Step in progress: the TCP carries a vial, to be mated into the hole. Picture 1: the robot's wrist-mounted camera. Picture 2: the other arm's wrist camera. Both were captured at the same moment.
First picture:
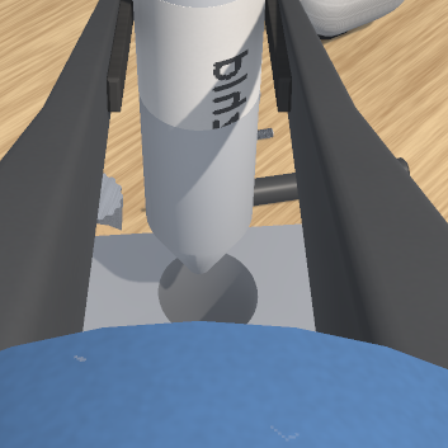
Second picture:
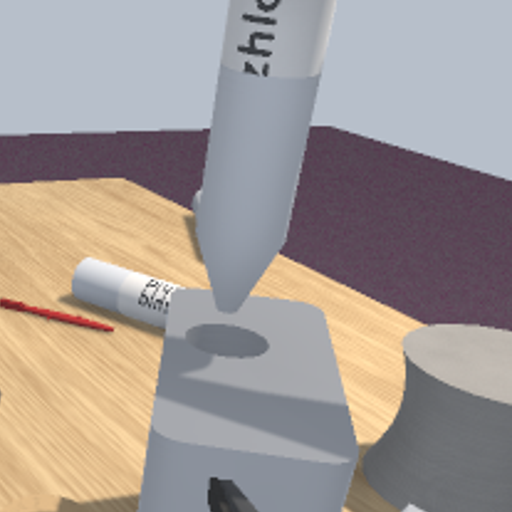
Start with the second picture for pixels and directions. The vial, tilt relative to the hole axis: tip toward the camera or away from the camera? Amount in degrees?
Away, 4°
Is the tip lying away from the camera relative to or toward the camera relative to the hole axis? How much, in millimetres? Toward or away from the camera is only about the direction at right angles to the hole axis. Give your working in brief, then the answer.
The second picture: tip at (227, 308), hole at (226, 340)
The first picture: tip at (199, 263), hole at (208, 292)
Let g be the gap along the axis, d the offset away from the second picture's camera, and s the offset to the right in the second picture
s ≈ -1.6 mm
In the second picture it looks 8.8 mm out along the axis: 0.93 g + 0.38 d = 8.8
In the first picture it looks -3.2 mm across the axis (right is positive): 0.98 d + 0.2 s = -3.2
Solving: g = 10.7 mm, d = -2.9 mm
=> Toward, 2.9 mm
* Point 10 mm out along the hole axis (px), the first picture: (211, 270)
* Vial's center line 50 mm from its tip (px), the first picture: (199, 128)
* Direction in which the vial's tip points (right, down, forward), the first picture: [0.00, 0.74, 0.67]
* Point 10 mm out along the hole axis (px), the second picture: (233, 308)
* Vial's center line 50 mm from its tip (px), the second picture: (259, 126)
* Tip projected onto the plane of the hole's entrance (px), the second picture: (220, 343)
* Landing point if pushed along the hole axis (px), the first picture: (195, 286)
